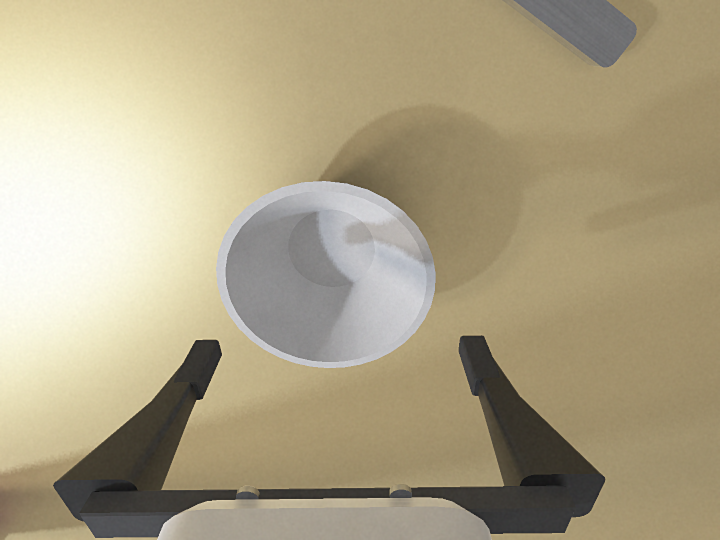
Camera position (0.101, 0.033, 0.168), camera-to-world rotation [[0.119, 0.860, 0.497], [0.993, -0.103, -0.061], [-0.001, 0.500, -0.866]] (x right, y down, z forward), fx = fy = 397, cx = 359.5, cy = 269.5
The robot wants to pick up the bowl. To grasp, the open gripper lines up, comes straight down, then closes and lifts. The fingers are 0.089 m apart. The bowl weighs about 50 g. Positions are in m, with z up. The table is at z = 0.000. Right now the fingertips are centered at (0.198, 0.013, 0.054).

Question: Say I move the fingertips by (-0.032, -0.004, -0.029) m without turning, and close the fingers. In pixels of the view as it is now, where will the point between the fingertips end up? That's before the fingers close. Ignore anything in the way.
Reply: (322, 235)

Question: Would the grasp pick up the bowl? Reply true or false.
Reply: true
